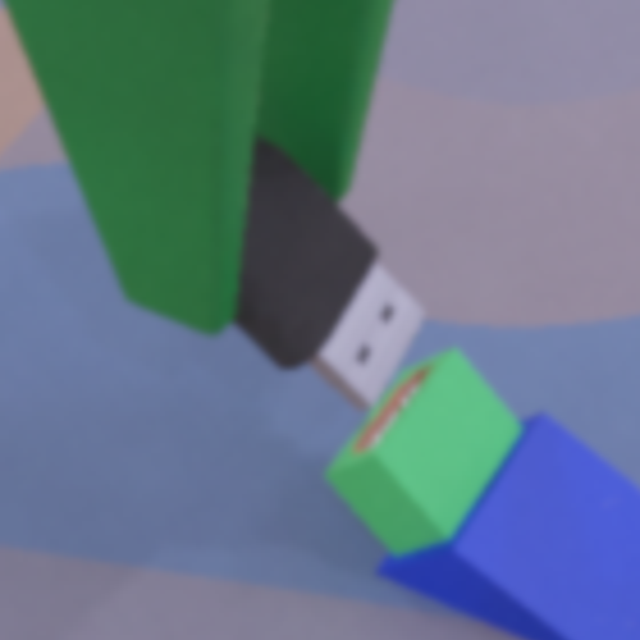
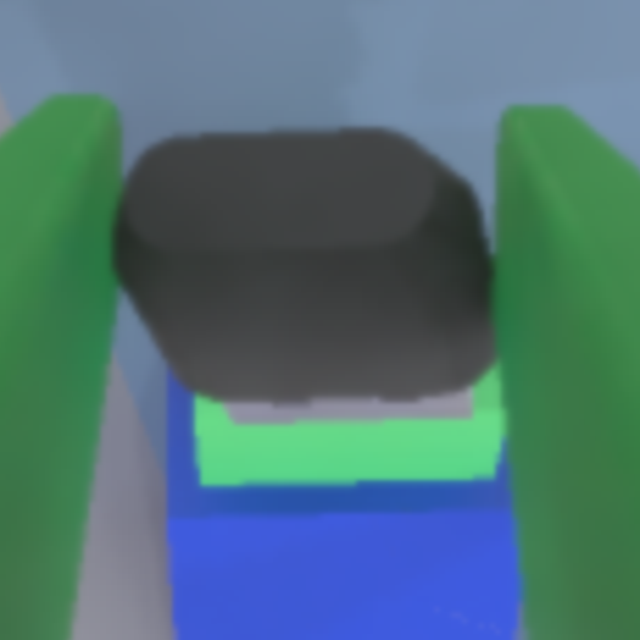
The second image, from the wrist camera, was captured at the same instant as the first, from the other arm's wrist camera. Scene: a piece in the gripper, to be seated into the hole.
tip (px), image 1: (388, 365)
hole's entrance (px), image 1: (390, 410)
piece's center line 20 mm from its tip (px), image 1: (262, 239)
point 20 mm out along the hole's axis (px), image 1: (274, 275)
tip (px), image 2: (354, 386)
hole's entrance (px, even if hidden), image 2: (349, 342)
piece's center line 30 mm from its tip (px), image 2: (280, 194)
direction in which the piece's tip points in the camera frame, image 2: [0.08, 0.40, 0.91]
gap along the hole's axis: 5.0 mm
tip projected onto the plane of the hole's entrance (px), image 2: (352, 415)
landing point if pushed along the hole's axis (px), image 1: (417, 398)

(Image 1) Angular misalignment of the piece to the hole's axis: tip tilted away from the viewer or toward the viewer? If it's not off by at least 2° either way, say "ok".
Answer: away

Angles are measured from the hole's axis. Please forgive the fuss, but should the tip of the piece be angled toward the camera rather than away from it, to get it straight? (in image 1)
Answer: Yes

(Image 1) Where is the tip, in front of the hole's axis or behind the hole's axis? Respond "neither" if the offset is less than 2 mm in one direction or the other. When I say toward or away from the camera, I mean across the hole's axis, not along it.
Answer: in front

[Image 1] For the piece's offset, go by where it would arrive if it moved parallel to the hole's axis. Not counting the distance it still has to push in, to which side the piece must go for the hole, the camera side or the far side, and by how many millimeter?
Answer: To the far side, 3.6 mm.

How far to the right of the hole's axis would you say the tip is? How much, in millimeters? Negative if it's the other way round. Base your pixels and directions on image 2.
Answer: 0.4

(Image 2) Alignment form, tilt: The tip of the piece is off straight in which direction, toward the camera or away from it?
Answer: The tip is off straight by 3° away from the camera.

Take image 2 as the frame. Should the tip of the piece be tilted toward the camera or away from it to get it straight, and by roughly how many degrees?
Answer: Toward the camera, 3°
